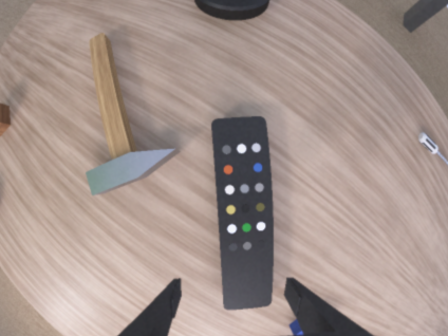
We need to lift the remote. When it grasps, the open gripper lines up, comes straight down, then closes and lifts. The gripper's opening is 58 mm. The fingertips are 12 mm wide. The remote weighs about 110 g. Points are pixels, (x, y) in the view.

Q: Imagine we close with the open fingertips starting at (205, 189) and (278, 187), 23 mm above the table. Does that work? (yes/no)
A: no
